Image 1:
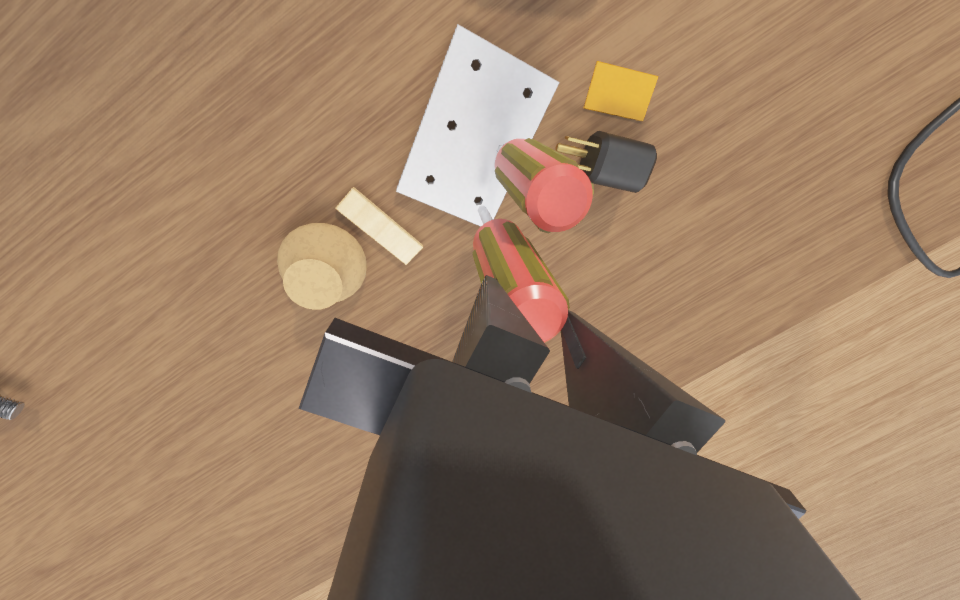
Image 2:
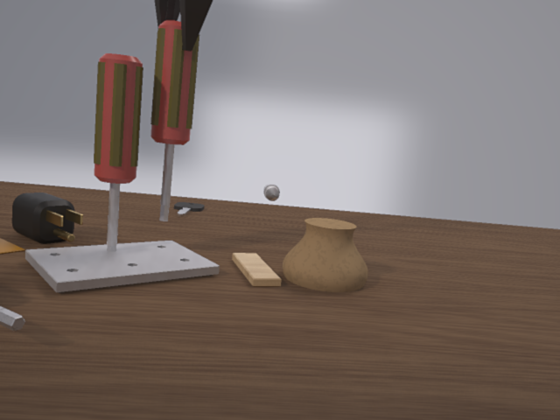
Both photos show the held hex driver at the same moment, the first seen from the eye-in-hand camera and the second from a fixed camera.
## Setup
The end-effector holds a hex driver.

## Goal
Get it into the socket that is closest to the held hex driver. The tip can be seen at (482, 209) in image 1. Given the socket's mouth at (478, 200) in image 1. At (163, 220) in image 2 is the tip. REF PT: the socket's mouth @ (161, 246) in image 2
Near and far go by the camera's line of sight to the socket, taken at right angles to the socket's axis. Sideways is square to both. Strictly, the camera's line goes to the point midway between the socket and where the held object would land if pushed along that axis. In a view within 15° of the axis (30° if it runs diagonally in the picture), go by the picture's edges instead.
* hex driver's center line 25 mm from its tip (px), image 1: (489, 224)
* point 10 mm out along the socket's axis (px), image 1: (480, 205)
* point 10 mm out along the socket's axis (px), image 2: (162, 231)
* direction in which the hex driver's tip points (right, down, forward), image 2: [-0.11, 0.98, 0.15]
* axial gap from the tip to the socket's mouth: 16.5 mm
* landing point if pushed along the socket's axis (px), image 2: (162, 246)
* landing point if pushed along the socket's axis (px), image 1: (478, 201)
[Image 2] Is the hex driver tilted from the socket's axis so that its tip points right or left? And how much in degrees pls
1° left
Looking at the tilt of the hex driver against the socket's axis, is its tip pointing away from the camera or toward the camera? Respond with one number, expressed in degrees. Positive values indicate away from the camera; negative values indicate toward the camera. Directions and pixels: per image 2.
-1
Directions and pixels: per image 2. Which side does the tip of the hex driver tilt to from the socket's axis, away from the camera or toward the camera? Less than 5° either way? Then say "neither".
neither
